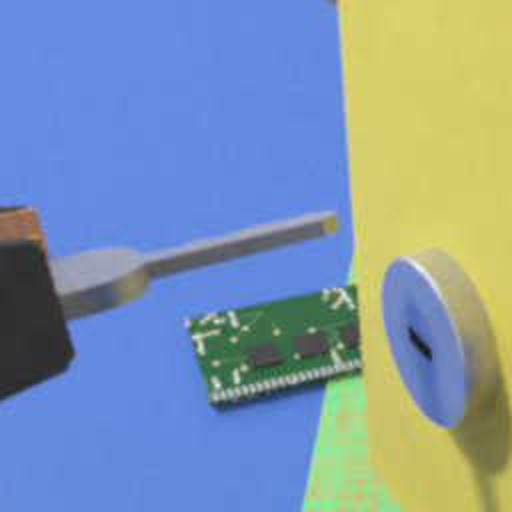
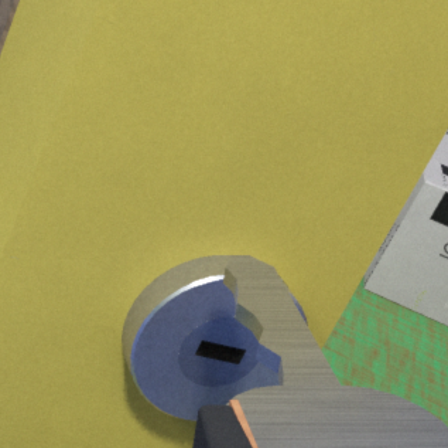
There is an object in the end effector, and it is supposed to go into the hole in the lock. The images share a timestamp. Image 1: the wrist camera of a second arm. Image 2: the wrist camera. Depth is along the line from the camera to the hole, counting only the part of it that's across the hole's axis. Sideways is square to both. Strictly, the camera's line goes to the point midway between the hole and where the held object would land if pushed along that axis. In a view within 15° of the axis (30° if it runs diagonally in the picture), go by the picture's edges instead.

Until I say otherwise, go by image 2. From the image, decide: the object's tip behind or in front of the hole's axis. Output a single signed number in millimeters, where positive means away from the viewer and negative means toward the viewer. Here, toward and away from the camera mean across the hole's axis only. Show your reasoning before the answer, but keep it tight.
Image 2: tip at (239, 262), hole at (220, 352)
Image 1: tip at (336, 219), hole at (420, 344)
Let g be the gap along the axis, d the offset away from image 2's camera, and s the offset to the right in image 2
s ≈ 8.8 mm
In image 2 it looks -9.5 mm out along the axis: 0.67 g + 0.75 d - 0.03 s = -9.5
In image 1 it looks 6.0 mm out along the axis: 0.93 g - 0.07 d - 0.37 s = 6.0
Solving: g = 8.5 mm, d = -19.9 mm
=> -19.9
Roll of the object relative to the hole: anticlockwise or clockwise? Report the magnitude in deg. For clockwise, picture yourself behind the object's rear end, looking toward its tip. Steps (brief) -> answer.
Across its tip, its midline runs from (231, 262) to (247, 262)
Matched to the hole, that would run from (232, 260) to (246, 264)
So it's rolled about 17° anticlockwise
=> Anticlockwise, 17°
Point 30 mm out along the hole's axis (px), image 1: (235, 405)
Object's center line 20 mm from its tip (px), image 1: (201, 252)
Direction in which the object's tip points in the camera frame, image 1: [0.90, -0.27, 0.34]
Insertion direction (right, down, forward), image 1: [0.87, -0.28, 0.40]
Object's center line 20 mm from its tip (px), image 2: (285, 353)
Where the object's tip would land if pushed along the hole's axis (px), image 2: (218, 230)
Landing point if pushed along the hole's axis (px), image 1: (388, 206)
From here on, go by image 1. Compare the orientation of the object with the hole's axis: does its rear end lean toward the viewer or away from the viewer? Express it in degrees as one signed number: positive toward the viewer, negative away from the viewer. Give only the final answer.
-4
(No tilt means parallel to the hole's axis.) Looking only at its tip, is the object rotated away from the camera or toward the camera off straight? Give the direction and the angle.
Toward the camera, 4°
